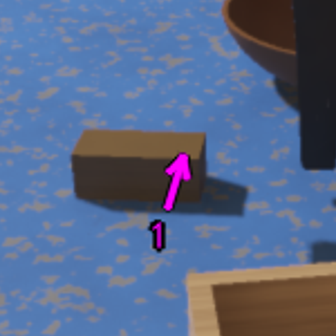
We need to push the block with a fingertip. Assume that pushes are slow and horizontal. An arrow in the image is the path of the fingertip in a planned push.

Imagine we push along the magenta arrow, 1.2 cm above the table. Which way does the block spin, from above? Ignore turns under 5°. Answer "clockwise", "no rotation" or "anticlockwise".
anticlockwise
